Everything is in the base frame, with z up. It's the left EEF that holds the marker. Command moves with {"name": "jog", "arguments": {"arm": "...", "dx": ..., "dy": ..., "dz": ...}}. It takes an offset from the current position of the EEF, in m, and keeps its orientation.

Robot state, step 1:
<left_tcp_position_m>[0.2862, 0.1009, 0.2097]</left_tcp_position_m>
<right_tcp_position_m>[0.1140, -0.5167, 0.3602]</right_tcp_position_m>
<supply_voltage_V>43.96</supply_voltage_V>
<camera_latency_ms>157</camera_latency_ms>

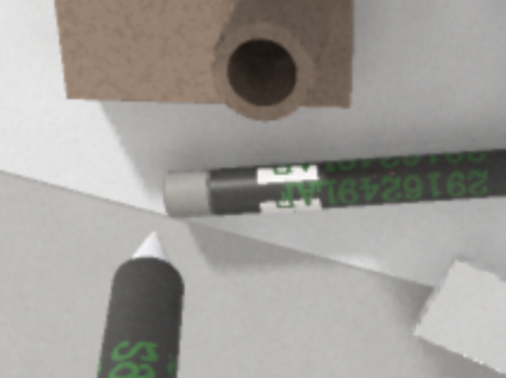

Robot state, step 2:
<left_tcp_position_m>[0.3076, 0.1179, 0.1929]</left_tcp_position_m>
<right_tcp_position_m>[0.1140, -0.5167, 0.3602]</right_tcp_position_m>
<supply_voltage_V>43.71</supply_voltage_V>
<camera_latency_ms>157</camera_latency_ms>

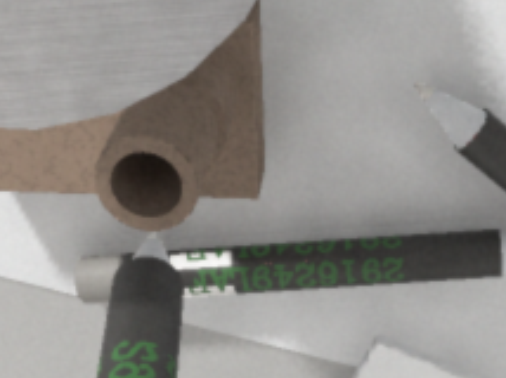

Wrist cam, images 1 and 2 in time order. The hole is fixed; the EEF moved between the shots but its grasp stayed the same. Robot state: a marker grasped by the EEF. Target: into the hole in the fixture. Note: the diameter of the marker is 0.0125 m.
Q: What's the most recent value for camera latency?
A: 157 ms

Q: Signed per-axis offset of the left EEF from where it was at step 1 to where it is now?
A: [0.0214, 0.0170, -0.0168]

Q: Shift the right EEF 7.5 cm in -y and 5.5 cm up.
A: {"name": "jog", "arguments": {"arm": "right", "dx": 0.0000, "dy": -0.0750, "dz": 0.0550}}
